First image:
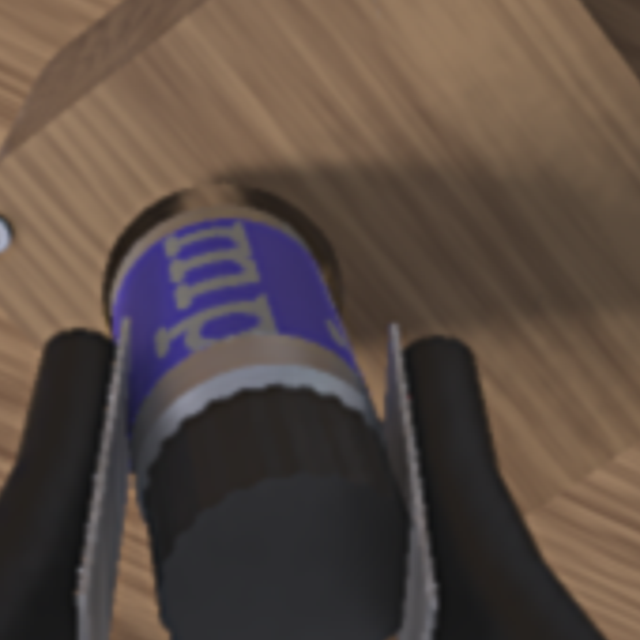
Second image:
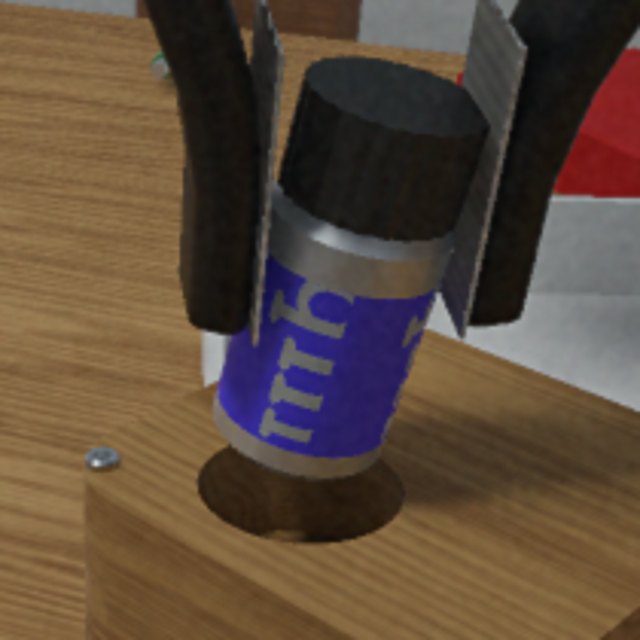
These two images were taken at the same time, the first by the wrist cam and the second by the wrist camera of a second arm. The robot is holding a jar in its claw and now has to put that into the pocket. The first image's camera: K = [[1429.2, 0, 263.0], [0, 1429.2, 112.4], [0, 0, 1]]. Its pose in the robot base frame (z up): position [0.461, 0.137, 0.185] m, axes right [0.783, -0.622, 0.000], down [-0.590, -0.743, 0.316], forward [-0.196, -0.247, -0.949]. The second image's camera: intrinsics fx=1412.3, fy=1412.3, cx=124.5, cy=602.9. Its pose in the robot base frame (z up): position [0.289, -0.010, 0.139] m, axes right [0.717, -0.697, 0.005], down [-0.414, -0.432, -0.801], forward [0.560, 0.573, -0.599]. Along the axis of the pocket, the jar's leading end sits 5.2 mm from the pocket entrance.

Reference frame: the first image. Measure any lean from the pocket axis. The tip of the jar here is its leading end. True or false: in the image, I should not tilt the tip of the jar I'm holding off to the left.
True
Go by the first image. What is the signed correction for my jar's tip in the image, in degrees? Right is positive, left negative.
10°
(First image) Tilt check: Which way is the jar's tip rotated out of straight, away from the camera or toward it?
The tip is rotated 4° toward the camera.
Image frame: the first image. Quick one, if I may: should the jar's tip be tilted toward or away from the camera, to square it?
Away
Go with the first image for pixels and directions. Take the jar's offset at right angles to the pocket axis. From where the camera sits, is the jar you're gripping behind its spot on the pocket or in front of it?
In front
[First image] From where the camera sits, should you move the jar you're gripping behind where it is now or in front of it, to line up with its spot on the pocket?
Behind
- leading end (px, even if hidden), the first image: x=214, y=290
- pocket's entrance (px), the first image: x=223, y=296
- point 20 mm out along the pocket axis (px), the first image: x=217, y=386
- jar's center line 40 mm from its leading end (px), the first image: x=280, y=538
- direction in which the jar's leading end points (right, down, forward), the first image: [-0.16, -0.39, 0.91]
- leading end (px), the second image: x=293, y=438
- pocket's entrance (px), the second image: x=300, y=485
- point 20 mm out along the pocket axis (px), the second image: x=313, y=345
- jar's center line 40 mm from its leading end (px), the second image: x=383, y=143
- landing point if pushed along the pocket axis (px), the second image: x=290, y=473
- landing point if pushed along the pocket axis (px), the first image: x=216, y=270
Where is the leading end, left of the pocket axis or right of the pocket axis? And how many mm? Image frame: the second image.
left, 1.5 mm
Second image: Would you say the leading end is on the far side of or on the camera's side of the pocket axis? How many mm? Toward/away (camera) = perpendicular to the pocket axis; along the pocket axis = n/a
far side, 2.9 mm
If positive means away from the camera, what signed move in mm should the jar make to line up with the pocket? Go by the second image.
-2.9 mm
